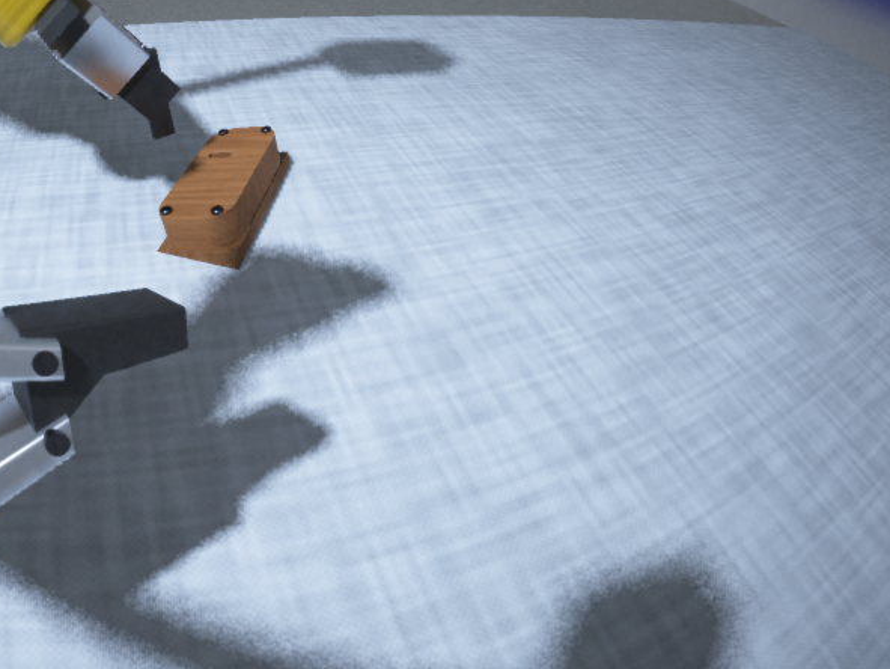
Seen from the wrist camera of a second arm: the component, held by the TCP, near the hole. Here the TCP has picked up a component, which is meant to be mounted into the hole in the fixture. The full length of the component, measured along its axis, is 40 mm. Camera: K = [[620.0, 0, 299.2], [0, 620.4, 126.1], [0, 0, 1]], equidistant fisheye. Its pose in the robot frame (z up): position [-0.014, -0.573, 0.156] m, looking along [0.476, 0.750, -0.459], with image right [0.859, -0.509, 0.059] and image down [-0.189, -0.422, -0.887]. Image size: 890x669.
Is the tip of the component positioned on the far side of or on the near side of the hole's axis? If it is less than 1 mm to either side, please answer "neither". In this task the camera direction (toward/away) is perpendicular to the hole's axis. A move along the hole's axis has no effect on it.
Far side

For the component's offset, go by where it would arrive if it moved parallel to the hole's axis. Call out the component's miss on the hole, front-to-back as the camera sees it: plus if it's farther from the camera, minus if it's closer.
+12.3 mm

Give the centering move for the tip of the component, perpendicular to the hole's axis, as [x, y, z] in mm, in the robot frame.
[17.6, -17.1, 5.9]

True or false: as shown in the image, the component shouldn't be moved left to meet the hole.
True

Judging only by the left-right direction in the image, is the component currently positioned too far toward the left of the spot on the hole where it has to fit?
Yes

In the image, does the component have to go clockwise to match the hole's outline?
Yes.

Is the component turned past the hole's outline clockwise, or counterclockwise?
counterclockwise

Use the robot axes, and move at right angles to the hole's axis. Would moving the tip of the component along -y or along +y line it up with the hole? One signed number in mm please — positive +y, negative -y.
-17.1

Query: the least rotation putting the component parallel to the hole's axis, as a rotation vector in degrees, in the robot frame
[-2, -2, 0]

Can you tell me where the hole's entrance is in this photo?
x=219, y=154

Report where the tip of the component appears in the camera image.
x=163, y=134

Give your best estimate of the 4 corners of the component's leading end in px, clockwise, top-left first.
x=152, y=136, x=173, y=129, x=175, y=133, x=154, y=140

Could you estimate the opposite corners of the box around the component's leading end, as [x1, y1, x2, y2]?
[152, 129, 175, 140]

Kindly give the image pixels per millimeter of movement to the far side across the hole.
1.0

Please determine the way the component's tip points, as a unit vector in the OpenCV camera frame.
[0.13, 0.90, 0.43]

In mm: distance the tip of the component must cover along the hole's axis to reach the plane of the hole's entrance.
11.1 mm

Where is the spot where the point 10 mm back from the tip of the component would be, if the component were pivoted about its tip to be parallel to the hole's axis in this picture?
x=158, y=114

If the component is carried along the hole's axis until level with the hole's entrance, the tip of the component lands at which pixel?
x=170, y=156

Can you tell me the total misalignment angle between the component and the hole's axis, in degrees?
3 degrees
